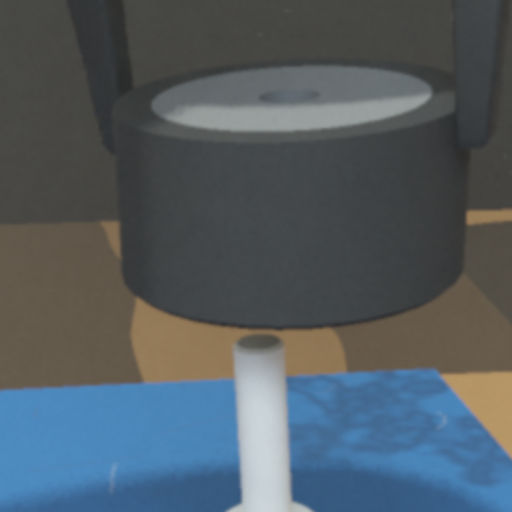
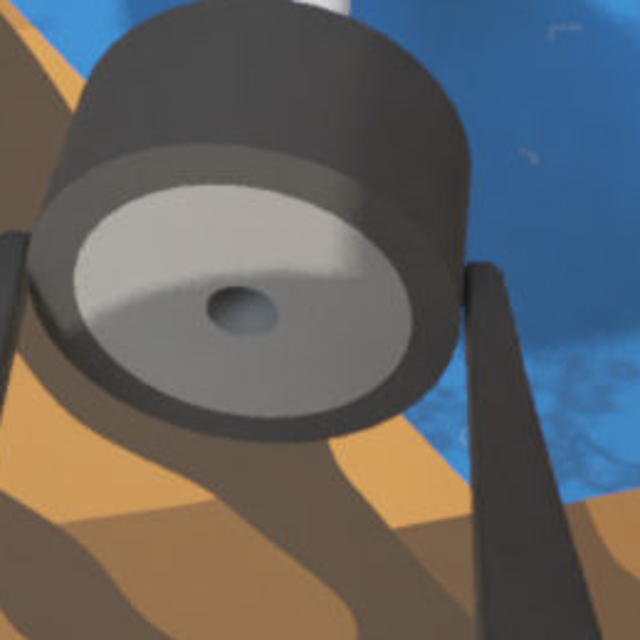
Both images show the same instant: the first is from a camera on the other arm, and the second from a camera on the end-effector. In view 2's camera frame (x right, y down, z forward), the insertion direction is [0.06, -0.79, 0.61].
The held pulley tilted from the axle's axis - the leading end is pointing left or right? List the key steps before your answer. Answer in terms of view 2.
Leading end at [273, 160]
20 mm back along its center line: [245, 298]
If it were straight, that would be at [254, 299]
The difference has a component of 8.8 px left
At about 10.27 px/mm, that's 8.8 / 10.27 = 0.9 mm
Its rear end leans asin(0.9 / 20) = 3° that way, so its leading end points right
=> Right

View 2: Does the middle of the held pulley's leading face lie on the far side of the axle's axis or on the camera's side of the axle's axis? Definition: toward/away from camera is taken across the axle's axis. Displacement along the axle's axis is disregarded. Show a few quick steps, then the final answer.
View 2: leading end at [273, 160], axle at [311, 85]
View 1: leading end at [288, 269], axle at [258, 341]
Let g be the gap along the axis, d the offset away from view 2's camera, and s the offset to the right in view 2
s ≈ -2.9 mm
In view 2 it looks 8.2 mm out along the axis: 0.63 g + 0.78 d + 0.01 s = 8.2
In view 1 it looks 8.8 mm out along the axis: 0.93 g + 0.32 d + 0.18 s = 8.8
Solving: g = 8.9 mm, d = 3.4 mm
=> Far side
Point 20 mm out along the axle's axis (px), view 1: [250, 189]
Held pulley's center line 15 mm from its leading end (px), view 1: [288, 152]
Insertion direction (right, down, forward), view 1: [0.12, 0.90, 0.43]
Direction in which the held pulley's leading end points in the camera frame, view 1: [0.09, 0.89, 0.45]
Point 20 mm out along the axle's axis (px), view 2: [295, 214]
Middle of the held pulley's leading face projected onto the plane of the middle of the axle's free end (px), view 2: [281, 106]
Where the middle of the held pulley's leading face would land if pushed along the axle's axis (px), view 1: [291, 335]

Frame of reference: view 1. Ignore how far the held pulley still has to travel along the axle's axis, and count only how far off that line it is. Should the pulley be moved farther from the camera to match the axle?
No

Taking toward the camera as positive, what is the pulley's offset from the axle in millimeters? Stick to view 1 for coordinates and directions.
-1.6 mm
